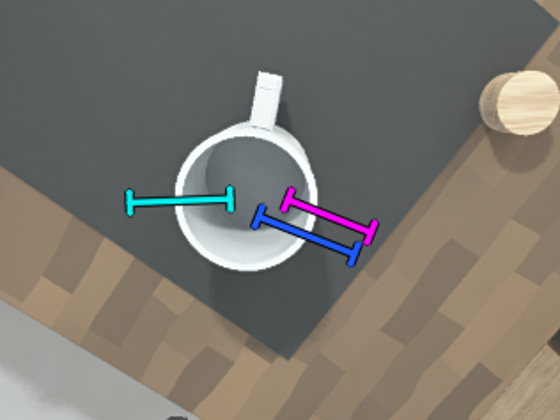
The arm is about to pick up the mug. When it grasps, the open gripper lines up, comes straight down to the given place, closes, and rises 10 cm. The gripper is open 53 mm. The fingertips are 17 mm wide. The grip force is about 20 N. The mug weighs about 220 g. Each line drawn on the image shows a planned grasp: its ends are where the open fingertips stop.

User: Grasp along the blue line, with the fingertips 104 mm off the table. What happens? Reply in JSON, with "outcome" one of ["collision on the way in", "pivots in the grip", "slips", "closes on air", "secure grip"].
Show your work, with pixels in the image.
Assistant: Open fingertips: (258, 216) and (354, 254)
Way in: clear.
Between the pads: nothing. They close 7 mm short of it.
Answer: {"outcome": "closes on air"}
